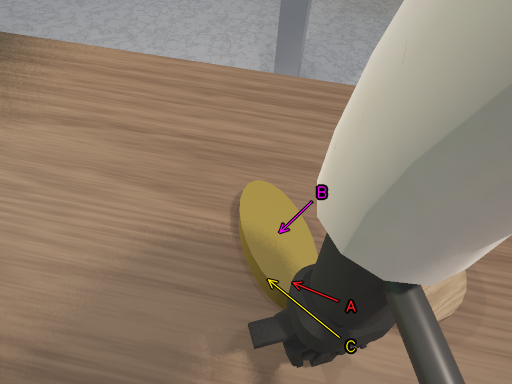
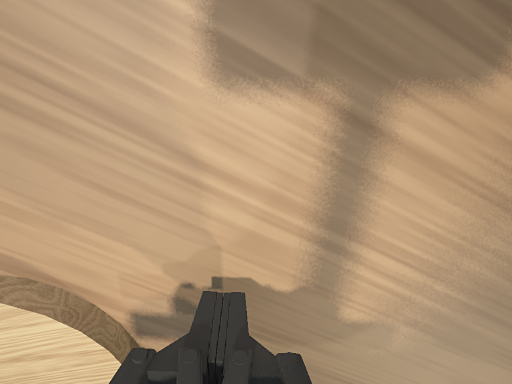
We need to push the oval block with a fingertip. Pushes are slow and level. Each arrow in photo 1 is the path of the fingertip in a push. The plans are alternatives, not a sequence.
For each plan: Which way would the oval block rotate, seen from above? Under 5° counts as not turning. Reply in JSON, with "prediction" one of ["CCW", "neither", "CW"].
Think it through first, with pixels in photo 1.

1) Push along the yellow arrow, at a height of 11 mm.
Center of mass: [275, 240]
Path: [339, 337] to [268, 279]
Looking along the push, its line passes 32 mm left of the center of mass.
Pushing on the left turns it clockwise.
Answer: {"prediction": "CW"}

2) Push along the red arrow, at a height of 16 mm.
Center of mass: [275, 240]
Path: [338, 301] to [293, 282]
Looking along the push, its line passes 33 mm left of the center of mass.
Pushing on the left turns it clockwise.
Answer: {"prediction": "CW"}
